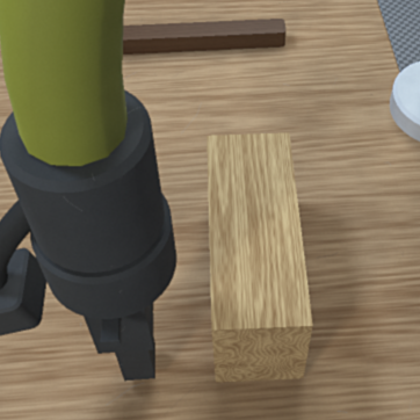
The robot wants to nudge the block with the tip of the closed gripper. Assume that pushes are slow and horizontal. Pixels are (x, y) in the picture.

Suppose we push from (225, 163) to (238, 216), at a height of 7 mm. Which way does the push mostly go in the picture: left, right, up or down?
down

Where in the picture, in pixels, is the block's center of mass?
(253, 253)

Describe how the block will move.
It slides along with almost no turn.
